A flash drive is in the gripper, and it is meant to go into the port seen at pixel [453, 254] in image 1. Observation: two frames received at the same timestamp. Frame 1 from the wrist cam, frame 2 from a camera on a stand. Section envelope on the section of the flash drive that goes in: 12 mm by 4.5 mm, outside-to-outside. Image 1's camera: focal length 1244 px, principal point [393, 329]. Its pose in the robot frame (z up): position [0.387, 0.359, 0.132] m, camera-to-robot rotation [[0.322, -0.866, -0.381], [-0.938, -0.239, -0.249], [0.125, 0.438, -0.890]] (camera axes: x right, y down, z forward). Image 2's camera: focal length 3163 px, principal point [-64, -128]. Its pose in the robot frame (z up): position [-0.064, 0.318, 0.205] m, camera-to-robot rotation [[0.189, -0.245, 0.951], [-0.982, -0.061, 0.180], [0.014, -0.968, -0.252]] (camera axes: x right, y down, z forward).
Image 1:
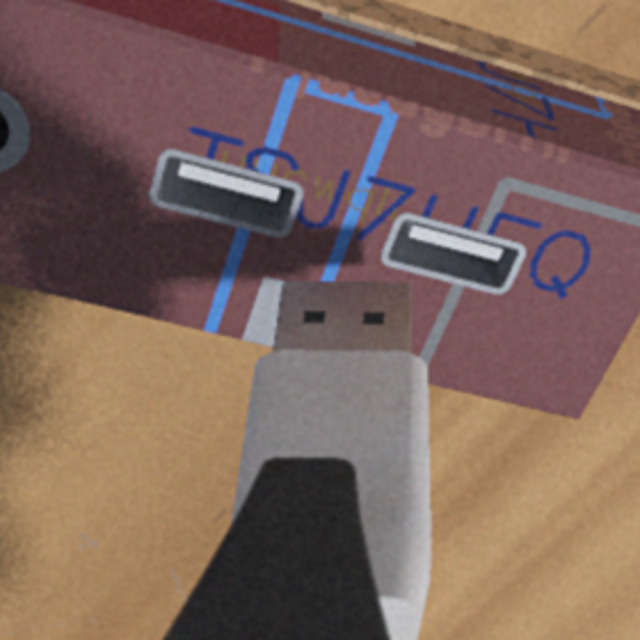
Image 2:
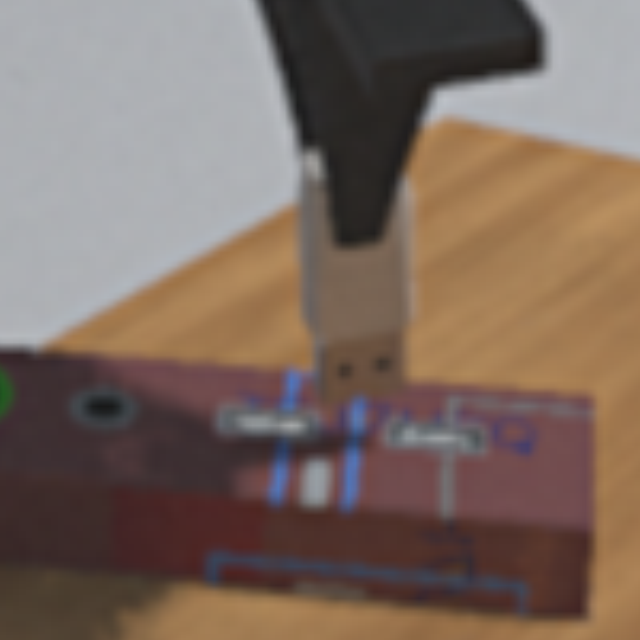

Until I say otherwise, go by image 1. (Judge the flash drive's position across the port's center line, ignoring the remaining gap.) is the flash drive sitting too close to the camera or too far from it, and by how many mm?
too close to the camera, 2.1 mm

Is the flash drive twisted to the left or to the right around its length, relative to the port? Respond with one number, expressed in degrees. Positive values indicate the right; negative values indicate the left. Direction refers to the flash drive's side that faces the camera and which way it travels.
-19

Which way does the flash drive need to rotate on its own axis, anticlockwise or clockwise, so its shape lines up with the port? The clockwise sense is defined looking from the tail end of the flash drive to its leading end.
clockwise

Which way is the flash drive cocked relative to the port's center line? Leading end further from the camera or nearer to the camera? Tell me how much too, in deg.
1° nearer

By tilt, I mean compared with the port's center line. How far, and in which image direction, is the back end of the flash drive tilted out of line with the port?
4° to the left

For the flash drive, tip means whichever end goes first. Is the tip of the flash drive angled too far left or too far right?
Too far right
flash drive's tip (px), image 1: [347, 299]
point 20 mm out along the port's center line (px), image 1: [476, 381]
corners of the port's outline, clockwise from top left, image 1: [403, 218], [521, 249], [501, 289], [386, 259]
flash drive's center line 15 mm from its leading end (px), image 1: [340, 406]
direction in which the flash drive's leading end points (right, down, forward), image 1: [0.01, -0.62, 0.78]
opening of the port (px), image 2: [436, 437]
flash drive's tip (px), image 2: [360, 391]
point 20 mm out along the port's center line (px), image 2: [443, 316]
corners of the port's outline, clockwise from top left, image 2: [391, 422], [482, 430], [481, 452], [389, 443]
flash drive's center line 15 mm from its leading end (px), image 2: [357, 302]
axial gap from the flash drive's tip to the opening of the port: 8.4 mm
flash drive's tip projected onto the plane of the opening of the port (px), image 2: [358, 441]
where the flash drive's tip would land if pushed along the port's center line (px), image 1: [344, 249]
